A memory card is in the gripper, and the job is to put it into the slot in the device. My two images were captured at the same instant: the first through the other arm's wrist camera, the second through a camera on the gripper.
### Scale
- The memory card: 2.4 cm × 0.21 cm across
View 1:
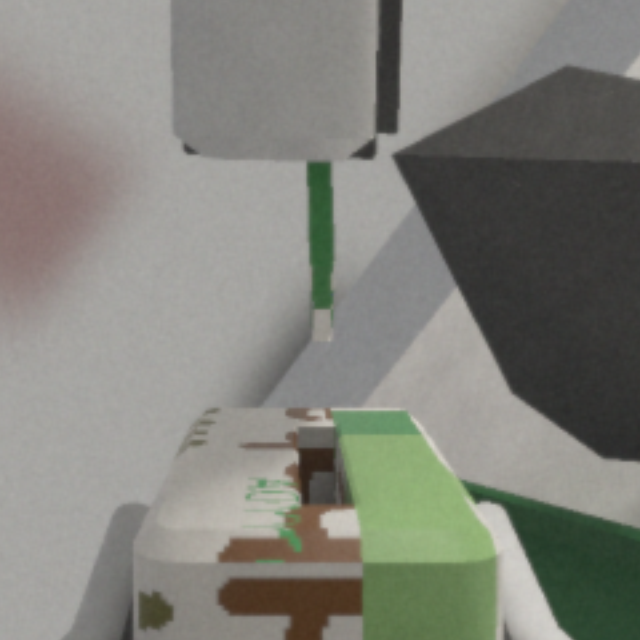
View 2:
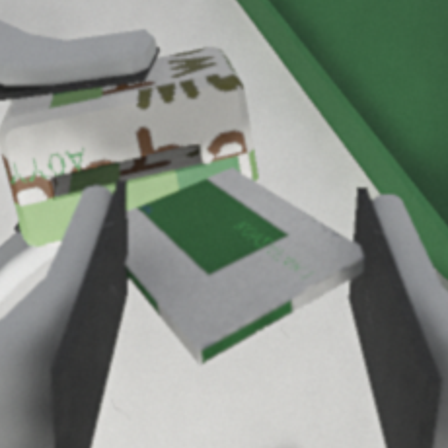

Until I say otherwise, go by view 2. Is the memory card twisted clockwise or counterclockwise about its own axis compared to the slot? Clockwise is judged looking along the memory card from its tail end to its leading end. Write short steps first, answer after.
Across its leading end, its midline runs from (93, 231) to (232, 173)
Matched to the slot, that would run from (94, 233) to (232, 170)
So it's rolled about 2° clockwise
Final answer: Clockwise
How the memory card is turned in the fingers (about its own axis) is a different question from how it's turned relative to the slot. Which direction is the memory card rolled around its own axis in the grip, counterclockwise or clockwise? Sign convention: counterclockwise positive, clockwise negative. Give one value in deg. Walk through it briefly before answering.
Across its leading end, its midline runs from (93, 231) to (232, 173)
Square in the fingers, that would run from (92, 216) to (233, 186)
So it's rolled about 11° counterclockwise
Final answer: 11
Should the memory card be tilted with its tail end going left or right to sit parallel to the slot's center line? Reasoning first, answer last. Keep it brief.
Leading end at (167, 200)
30 mm back along its center line: (282, 296)
If it were straight, that would be at (188, 339)
The difference has a component of 99.9 px right
At about 8.95 px/mm, that's 99.9 / 8.95 = 11.2 mm
Its tail end leans asin(11.2 / 30) = 22° that way, so its leading end points left
Final answer: Left
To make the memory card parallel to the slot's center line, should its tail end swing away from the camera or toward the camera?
Away
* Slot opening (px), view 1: (321, 456)
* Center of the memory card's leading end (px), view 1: (322, 309)
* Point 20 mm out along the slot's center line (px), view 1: (321, 224)
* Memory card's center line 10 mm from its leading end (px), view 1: (319, 210)
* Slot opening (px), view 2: (128, 170)
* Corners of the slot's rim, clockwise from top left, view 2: (49, 177), (200, 143), (204, 164), (54, 198)
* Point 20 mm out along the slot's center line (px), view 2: (130, 235)
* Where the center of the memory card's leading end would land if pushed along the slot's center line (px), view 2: (162, 164)
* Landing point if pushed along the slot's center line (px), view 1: (321, 440)
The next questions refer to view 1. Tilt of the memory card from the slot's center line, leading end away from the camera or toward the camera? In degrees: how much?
22° toward
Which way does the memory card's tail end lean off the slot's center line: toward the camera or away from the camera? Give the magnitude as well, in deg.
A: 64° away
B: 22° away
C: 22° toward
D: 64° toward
B
